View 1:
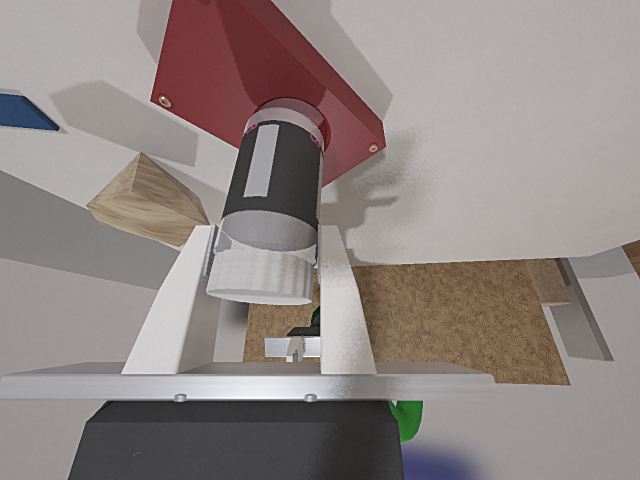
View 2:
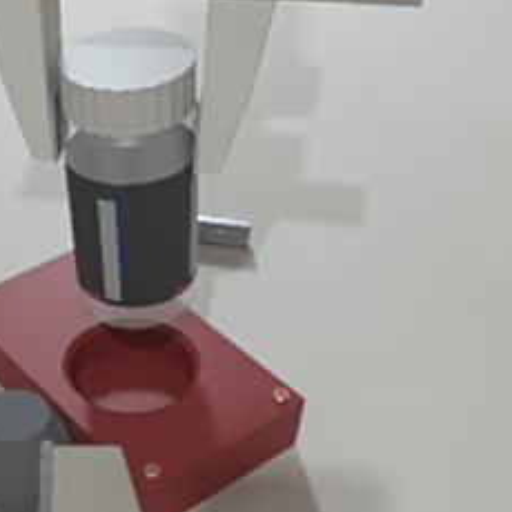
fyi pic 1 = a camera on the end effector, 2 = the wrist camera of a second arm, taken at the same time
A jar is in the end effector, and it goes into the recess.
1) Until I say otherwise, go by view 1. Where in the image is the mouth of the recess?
[291, 136]
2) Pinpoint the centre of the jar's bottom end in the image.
[285, 141]
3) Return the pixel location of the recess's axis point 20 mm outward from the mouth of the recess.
[289, 164]
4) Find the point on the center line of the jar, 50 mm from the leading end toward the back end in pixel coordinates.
[270, 236]
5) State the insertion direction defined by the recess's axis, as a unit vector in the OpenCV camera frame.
[0.00, -0.92, 0.39]
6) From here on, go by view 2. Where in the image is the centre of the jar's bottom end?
[137, 294]
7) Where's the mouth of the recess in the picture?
[131, 362]
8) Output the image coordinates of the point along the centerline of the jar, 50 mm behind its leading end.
[130, 145]
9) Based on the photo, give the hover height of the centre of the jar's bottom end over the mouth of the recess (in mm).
17 mm
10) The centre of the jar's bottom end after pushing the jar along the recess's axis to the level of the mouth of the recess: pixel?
[136, 336]
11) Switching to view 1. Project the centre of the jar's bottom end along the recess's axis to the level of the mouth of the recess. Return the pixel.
[287, 115]
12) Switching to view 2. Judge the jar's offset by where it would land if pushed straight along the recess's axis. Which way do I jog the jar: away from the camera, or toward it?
toward
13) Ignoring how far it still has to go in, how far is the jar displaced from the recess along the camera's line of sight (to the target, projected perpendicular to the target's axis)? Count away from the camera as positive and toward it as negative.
+13 mm
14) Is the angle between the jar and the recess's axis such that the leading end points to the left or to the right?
Right
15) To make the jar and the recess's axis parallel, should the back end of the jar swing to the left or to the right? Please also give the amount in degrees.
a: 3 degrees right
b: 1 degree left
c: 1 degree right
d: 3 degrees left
a
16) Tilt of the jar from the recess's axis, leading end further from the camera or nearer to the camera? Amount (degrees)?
Nearer, 1 degree
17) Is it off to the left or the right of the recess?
right
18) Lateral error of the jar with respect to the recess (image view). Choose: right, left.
Right
